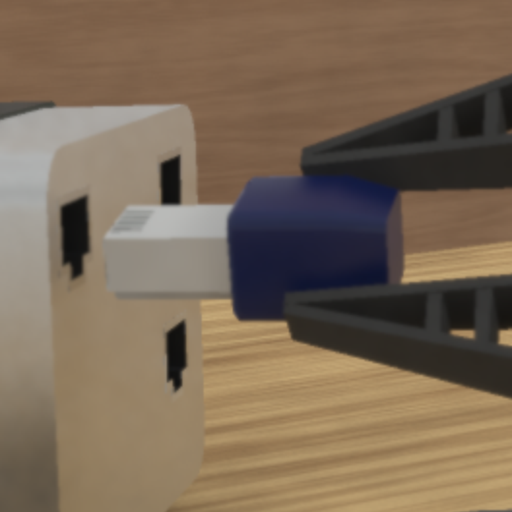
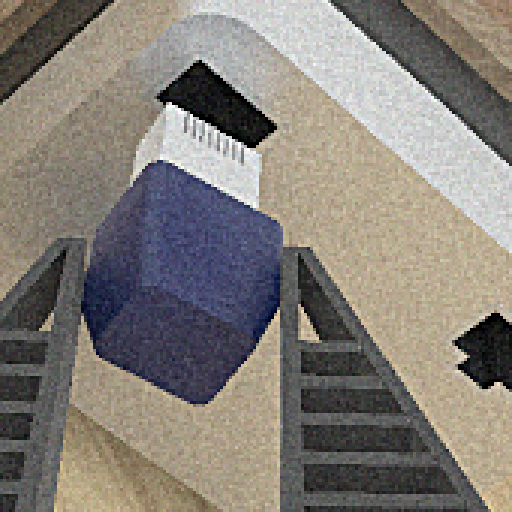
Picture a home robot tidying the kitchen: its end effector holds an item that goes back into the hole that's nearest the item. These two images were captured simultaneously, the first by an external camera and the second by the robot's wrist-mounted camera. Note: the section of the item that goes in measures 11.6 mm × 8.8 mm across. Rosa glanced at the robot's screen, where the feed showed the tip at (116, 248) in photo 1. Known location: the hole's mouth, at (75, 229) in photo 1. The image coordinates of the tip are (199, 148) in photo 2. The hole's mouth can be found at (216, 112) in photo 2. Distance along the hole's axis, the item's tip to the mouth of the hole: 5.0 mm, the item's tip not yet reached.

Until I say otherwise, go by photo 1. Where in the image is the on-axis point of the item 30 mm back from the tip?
(372, 247)

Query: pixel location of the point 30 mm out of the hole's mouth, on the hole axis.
(327, 228)

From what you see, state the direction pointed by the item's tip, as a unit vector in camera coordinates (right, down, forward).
[-0.95, 0.00, 0.32]

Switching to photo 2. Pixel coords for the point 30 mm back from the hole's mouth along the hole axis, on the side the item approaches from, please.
(197, 283)

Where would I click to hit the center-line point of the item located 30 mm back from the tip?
(177, 328)

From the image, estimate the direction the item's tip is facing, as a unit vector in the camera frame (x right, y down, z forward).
[0.01, -0.48, 0.88]

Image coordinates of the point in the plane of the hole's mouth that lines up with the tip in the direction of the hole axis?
(202, 123)

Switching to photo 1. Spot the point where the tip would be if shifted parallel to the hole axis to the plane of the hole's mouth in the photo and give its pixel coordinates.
(75, 248)

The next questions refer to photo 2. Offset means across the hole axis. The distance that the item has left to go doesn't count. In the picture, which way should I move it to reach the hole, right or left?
right

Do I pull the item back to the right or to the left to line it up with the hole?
right

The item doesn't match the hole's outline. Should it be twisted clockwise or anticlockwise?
clockwise

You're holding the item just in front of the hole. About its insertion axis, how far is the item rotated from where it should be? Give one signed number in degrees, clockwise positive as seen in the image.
-12°

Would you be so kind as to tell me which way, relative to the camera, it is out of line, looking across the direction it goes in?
Away from the camera

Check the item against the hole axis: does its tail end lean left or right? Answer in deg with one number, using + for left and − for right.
0
